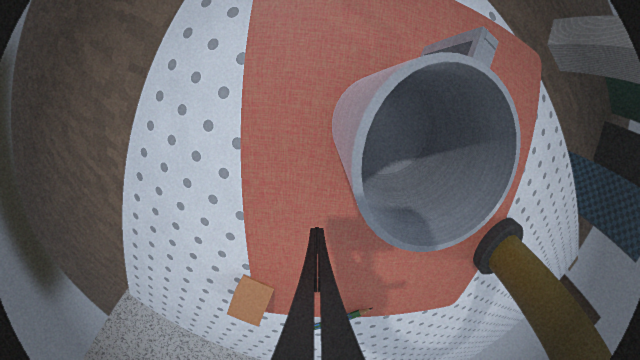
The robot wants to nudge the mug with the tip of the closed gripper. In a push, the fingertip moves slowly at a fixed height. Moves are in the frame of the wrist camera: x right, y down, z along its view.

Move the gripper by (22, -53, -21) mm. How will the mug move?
It slides, and turns clockwise by about 20° (seen from above).

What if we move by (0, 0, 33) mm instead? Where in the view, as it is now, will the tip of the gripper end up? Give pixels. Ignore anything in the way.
(317, 223)

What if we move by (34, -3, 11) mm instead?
(367, 224)

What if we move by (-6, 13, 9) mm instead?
(308, 249)

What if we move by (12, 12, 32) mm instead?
(333, 238)

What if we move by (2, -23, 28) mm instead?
(320, 193)

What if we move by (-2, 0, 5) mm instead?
(313, 232)

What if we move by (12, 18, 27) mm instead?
(334, 248)

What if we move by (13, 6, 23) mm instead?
(335, 233)
